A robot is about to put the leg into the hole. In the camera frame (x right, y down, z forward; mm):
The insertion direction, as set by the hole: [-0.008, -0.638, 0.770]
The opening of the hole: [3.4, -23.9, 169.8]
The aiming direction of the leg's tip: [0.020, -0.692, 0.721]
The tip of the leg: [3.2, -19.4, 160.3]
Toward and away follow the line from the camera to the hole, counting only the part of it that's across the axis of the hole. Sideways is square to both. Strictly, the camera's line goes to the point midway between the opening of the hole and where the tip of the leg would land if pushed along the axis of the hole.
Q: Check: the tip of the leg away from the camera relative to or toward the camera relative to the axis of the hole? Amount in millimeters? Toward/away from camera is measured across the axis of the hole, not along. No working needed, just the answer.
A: 3 mm toward
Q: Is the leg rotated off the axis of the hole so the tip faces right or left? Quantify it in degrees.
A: 2° right
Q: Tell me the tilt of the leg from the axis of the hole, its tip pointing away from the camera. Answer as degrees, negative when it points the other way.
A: -4
